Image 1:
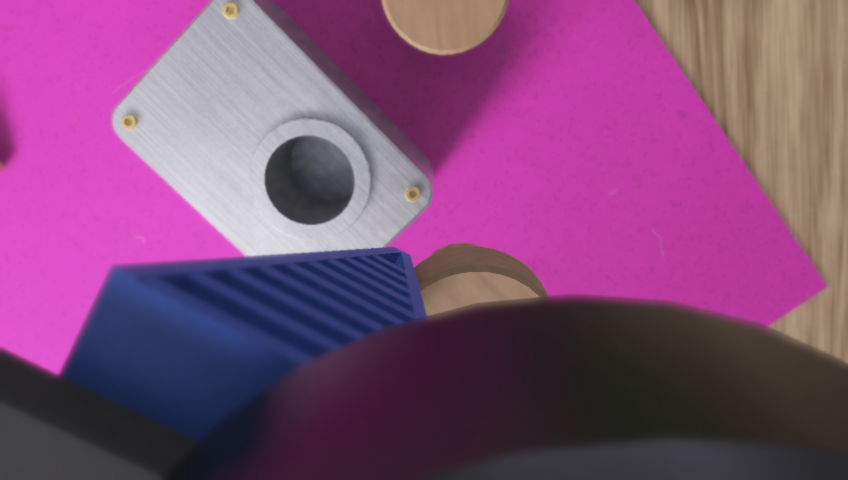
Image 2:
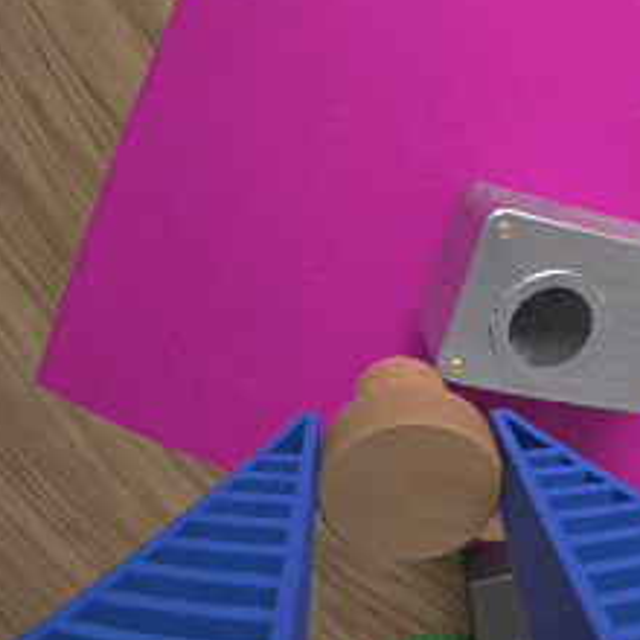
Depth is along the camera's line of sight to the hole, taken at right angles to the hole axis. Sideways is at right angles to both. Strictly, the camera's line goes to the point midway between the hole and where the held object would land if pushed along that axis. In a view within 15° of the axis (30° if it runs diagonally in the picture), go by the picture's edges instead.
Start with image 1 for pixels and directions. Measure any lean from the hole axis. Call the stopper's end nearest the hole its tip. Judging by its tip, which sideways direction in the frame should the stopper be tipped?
Right
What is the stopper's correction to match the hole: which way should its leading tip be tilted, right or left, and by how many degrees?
Right, 2 degrees
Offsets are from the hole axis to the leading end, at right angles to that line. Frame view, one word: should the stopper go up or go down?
up
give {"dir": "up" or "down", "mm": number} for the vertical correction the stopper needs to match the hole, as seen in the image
{"dir": "up", "mm": 19.3}
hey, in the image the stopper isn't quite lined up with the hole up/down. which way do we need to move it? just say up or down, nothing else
up
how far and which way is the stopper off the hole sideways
38.8 mm right
